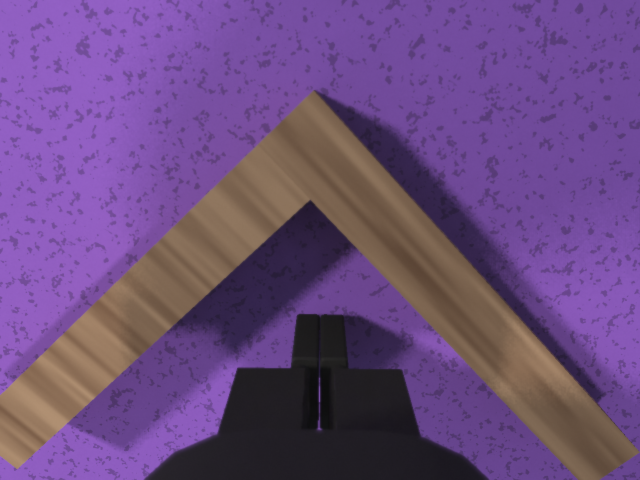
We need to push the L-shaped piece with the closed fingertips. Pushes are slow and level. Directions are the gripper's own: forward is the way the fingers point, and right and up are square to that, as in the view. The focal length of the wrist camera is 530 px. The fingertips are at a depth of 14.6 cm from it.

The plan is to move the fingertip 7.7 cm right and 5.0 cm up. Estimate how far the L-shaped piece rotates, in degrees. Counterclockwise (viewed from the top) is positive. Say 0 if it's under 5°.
13
